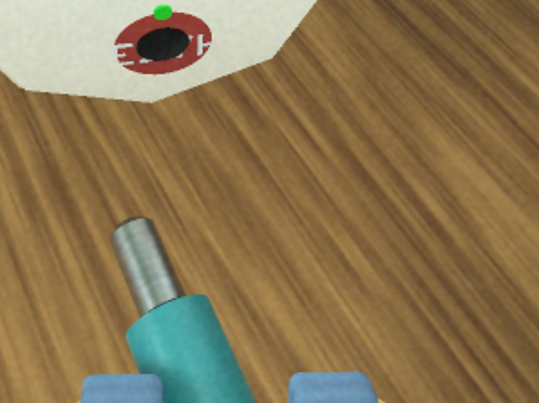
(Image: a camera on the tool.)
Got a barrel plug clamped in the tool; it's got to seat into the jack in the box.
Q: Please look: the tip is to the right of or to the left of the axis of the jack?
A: left
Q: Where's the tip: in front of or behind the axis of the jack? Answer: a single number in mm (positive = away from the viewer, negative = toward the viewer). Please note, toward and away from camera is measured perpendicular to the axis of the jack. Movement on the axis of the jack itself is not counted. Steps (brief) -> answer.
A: Tip at (129, 225), jack at (162, 44)
Gap along the axis ≈ 12.8 mm
Pushed straight in, it lands at (116, 129)
Its miss has a component of 75.5 px away from the viewer
Scale that way ≈ 4.76 px/mm
Offset = 75.5 / 4.76 = 15.9 mm
Answer: 15.9
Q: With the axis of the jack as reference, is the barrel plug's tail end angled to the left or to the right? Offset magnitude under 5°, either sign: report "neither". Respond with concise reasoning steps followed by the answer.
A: Tip at (129, 225)
10 mm back along its center line: (164, 309)
If it were straight, that would be at (141, 315)
The difference has a component of 23.4 px to the right
At about 9.42 px/mm, that's 23.4 / 9.42 = 2.5 mm
Its tail end leans asin(2.5 / 10) = 14° that way, so its tip points to the left
Answer: right
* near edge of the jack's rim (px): (161, 27)
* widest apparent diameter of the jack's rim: 54 px
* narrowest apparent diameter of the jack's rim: 33 px
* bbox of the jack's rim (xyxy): [136, 27, 189, 61]
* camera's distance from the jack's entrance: 8.3 cm
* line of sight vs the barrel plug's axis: 67°
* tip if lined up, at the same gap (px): (183, 145)
